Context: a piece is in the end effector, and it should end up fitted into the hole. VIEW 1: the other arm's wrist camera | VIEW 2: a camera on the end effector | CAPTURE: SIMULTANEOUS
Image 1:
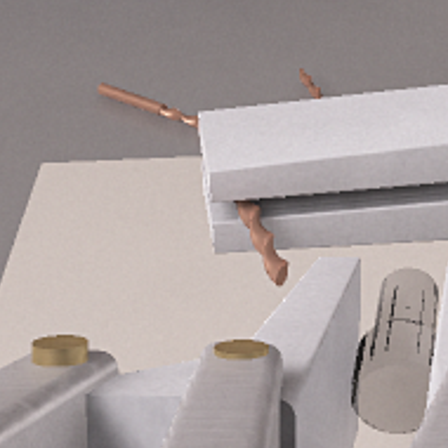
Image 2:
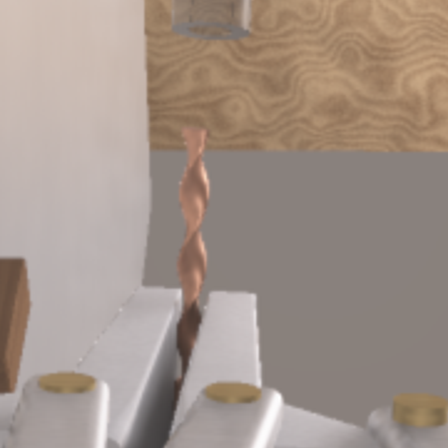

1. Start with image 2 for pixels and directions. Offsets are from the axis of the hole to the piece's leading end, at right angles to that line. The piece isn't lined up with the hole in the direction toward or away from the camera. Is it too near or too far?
Too far

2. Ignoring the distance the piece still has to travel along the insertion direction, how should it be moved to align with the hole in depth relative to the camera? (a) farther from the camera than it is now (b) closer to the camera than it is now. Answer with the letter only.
b

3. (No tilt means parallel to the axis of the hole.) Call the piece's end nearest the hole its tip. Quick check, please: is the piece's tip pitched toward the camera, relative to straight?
Yes

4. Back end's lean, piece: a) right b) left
a

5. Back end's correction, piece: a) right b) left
b
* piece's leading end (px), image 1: (282, 276)
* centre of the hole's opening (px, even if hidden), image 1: (409, 293)
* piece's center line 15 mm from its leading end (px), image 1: (256, 225)
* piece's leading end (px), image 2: (195, 129)
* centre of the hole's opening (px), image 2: (210, 31)
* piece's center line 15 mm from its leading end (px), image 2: (191, 260)
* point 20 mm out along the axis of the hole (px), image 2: (197, 235)
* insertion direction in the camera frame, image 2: [0.05, -0.99, 0.13]
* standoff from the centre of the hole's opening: 6.8 mm
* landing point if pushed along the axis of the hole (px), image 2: (199, 67)
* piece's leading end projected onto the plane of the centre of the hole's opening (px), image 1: (274, 302)
